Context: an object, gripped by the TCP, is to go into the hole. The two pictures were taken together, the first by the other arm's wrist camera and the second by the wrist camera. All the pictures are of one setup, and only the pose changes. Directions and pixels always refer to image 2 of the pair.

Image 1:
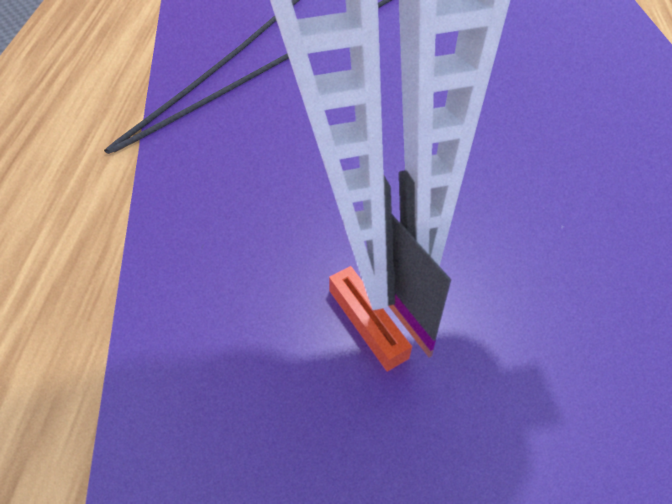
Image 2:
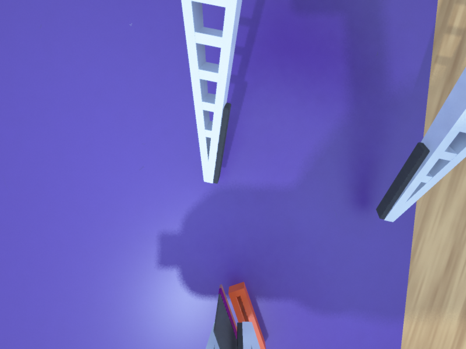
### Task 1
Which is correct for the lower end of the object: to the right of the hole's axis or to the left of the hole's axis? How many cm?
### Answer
Left, 0.90 cm
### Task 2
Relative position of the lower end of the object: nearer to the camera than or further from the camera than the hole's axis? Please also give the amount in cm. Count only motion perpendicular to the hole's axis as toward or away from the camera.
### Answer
Nearer, 0.70 cm
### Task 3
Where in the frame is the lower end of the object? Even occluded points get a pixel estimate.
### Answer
[229, 309]
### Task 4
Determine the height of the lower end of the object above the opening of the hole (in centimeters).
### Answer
0.15 cm

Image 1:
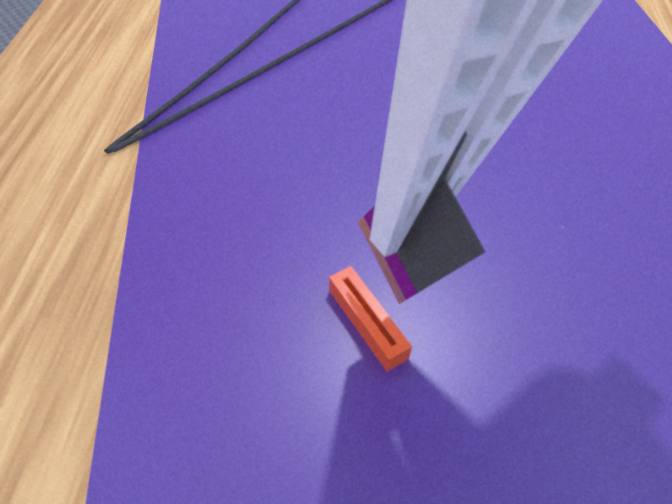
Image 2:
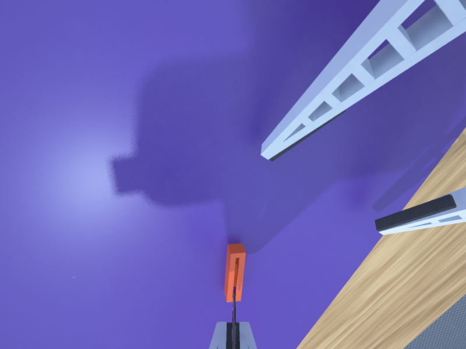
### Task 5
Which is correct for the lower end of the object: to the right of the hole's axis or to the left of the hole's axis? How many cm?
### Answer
Left, 0.58 cm
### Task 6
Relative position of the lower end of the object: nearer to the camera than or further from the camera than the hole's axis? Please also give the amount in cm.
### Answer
Further, 0.22 cm
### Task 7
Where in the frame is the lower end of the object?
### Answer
[233, 310]
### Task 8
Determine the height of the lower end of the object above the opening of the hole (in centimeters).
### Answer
1.76 cm
